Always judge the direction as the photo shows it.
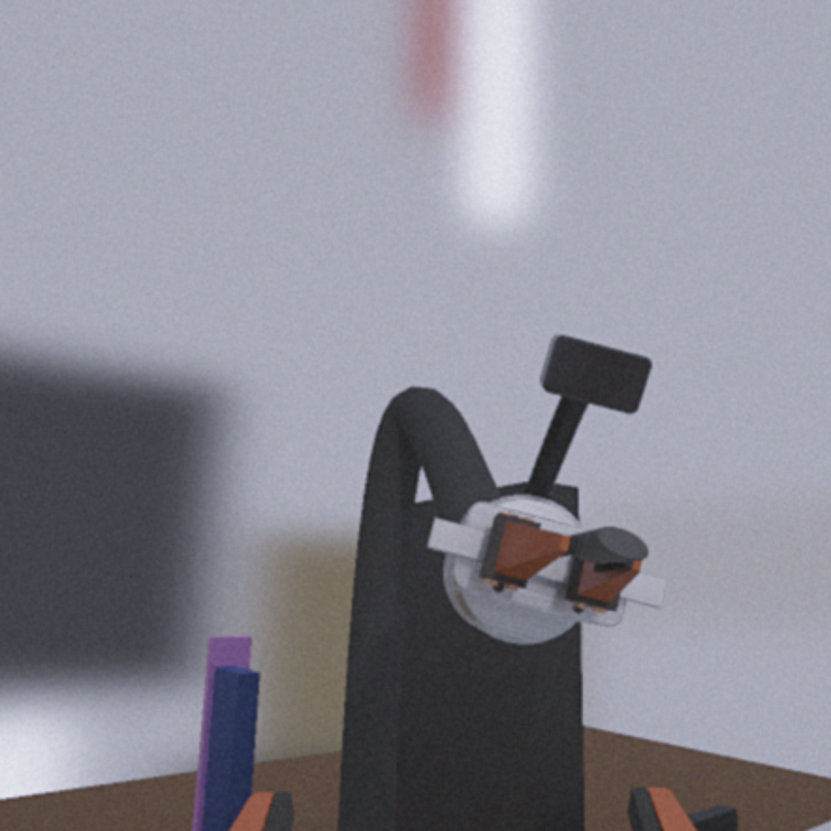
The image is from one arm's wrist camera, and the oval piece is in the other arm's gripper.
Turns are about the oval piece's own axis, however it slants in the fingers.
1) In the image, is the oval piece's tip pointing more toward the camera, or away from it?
Toward

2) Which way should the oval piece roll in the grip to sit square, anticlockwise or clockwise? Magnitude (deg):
8° anticlockwise
